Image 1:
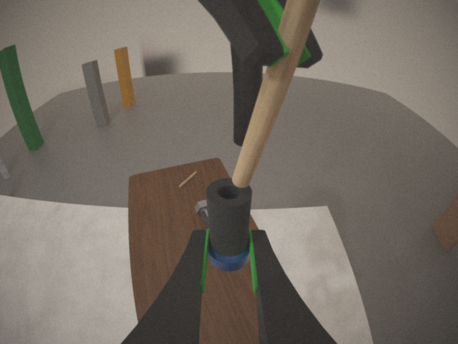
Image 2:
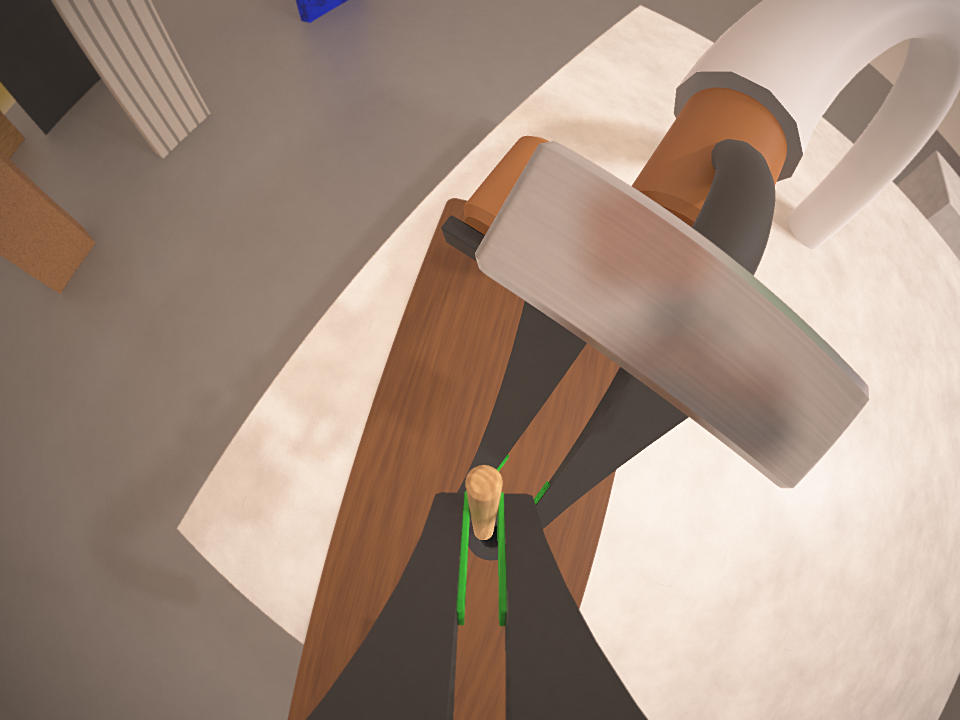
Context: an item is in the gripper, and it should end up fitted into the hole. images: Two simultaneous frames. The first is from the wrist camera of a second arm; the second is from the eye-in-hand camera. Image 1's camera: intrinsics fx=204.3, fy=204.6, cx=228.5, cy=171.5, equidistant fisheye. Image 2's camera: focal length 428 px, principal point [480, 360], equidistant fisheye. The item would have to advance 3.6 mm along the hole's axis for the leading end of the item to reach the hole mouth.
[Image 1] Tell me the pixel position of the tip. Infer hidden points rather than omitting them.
[240, 182]

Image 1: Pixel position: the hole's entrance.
[229, 191]

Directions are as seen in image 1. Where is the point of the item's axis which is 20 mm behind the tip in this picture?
[262, 120]

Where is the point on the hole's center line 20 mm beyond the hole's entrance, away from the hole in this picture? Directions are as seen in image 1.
[229, 122]

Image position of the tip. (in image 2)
[483, 531]

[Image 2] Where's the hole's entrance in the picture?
[491, 536]

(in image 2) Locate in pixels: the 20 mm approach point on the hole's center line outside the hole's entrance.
[492, 557]

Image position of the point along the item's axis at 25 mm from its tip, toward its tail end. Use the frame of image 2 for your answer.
[483, 515]

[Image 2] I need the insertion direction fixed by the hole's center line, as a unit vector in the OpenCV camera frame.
[0.01, 0.18, 0.98]

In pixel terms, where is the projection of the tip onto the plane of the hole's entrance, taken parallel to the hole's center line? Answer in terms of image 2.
[483, 528]

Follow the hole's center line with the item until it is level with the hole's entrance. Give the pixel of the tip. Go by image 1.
[239, 192]

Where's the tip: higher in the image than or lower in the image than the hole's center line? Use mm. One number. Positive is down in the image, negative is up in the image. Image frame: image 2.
-2.4

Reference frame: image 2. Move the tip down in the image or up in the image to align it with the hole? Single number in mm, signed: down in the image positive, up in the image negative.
2.4

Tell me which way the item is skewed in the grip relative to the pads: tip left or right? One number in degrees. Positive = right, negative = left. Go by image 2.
0.1

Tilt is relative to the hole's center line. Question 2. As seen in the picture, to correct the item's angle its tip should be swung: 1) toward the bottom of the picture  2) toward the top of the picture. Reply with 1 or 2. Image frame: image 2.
2

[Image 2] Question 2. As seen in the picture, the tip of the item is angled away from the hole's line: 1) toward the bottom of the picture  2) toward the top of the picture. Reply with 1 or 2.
1

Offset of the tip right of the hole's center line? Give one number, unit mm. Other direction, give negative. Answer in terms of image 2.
-2.0

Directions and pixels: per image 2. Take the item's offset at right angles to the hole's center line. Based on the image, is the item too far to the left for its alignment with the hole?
Yes
